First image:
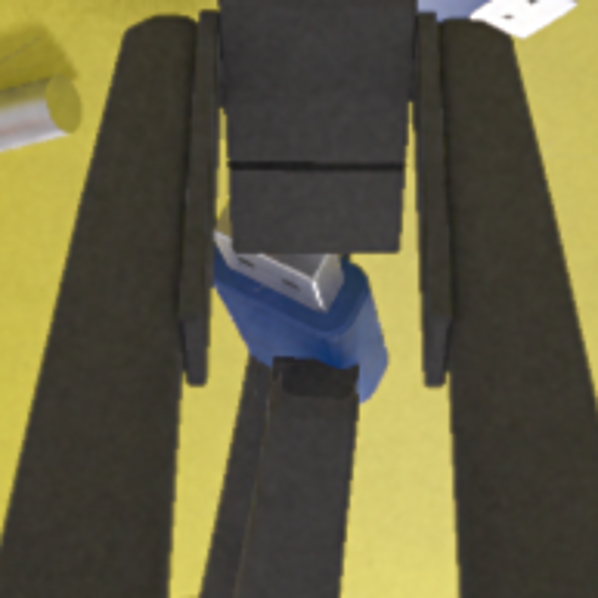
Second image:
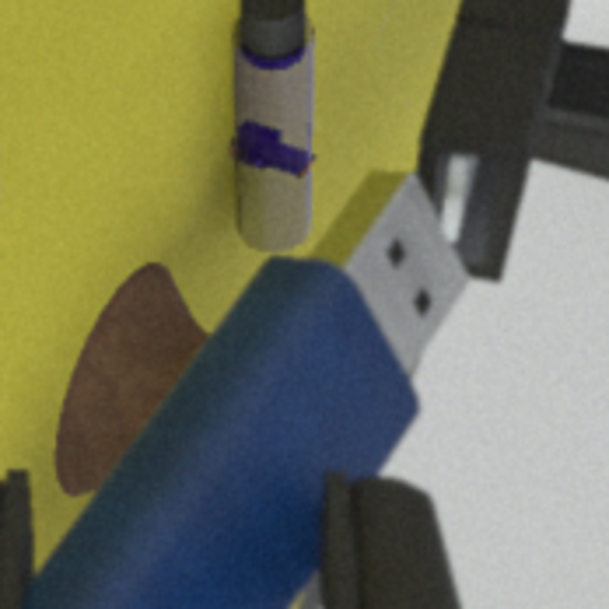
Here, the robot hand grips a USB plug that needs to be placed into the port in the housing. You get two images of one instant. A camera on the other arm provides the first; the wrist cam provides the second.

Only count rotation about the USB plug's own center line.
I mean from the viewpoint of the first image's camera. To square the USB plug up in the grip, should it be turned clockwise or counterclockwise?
Counterclockwise

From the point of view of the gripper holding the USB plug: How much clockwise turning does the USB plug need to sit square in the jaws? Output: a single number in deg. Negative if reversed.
+32.6

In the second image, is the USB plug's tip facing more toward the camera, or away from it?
Away

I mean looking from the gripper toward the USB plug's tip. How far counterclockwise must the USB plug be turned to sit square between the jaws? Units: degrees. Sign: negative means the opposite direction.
-32.6
